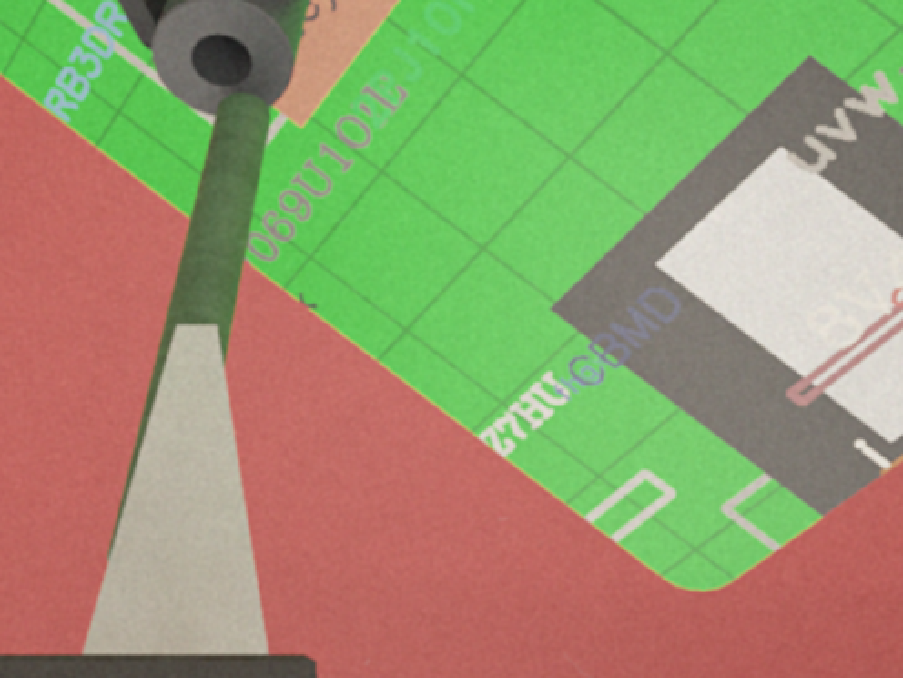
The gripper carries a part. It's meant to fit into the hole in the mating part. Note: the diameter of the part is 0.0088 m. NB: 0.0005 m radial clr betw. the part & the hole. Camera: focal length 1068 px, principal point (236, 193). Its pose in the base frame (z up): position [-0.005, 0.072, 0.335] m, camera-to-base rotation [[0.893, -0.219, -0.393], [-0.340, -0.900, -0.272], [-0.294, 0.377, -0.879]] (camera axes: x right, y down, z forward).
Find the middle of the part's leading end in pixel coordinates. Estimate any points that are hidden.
(244, 112)
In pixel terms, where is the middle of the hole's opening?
(221, 60)
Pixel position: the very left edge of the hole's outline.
(191, 51)
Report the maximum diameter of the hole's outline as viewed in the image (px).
63
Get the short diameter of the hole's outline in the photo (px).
51
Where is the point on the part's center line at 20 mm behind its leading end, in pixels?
(225, 198)
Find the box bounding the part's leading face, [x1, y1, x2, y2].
[221, 93, 267, 129]
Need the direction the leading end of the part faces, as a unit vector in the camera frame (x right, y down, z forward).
[0.14, -0.69, 0.71]
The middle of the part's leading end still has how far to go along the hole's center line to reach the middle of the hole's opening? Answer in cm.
0.31 cm
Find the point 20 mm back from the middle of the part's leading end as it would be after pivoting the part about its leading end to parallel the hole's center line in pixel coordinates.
(222, 193)
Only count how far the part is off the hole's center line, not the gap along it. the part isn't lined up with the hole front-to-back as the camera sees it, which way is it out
back, away from the camera
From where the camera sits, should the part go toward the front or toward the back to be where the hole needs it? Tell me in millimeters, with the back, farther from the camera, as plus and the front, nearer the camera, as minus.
-6.0 mm
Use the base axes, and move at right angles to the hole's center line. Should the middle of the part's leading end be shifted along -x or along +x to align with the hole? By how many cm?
0.07 cm -x
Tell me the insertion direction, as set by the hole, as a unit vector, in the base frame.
[0.00, 0.32, -0.95]
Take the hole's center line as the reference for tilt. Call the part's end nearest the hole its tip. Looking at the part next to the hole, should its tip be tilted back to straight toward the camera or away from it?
Its tip should be tilted back away from the camera.
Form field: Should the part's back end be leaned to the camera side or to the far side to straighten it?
The back end should be leaned 2° to the camera side.
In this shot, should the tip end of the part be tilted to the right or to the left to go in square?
It should be tilted to the right.
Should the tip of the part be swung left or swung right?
It should be swung right.
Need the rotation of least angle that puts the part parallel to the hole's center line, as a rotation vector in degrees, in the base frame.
[-3, 0, 0]
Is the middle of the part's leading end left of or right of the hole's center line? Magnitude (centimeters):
0.57 cm right
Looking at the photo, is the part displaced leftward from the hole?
No
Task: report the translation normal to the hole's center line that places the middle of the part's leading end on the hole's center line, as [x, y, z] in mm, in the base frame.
[-0.7, 7.8, 2.7]
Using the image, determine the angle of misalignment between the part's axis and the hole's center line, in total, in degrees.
3
